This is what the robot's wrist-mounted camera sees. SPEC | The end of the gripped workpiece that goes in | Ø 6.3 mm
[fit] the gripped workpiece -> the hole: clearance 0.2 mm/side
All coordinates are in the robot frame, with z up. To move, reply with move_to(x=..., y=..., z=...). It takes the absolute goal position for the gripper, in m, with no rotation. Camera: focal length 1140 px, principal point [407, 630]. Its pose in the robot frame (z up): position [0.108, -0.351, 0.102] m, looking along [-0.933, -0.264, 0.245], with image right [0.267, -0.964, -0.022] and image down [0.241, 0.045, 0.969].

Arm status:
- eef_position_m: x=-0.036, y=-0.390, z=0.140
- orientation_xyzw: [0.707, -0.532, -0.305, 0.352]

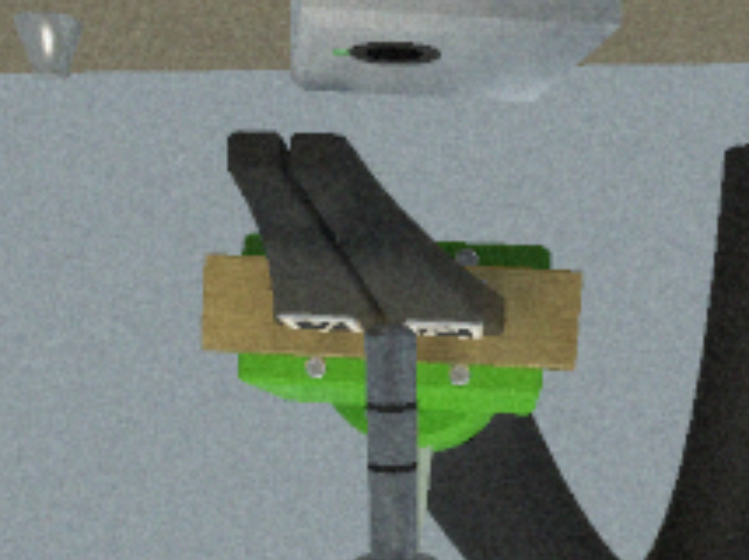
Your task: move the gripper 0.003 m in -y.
move_to(x=-0.036, y=-0.393, z=0.140)
